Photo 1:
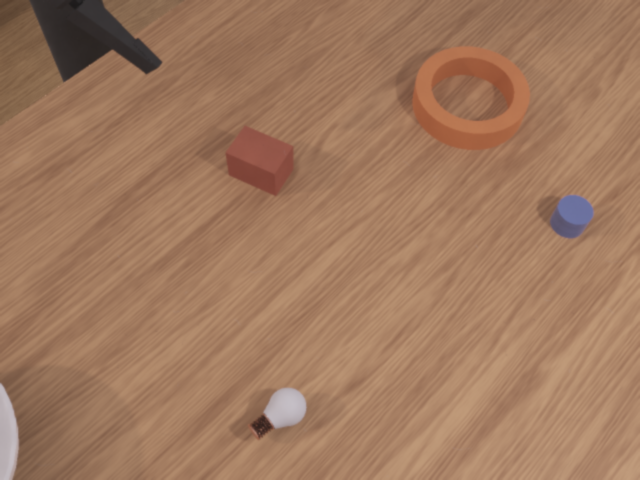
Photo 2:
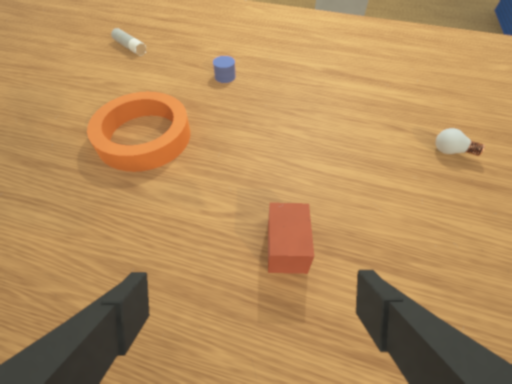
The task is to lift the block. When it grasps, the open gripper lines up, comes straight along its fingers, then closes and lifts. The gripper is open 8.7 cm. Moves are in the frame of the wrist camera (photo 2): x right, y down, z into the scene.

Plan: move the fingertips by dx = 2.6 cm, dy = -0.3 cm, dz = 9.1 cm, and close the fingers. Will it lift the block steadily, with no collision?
No.

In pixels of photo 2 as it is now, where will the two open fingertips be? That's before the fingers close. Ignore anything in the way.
[229, 247] and [349, 246]
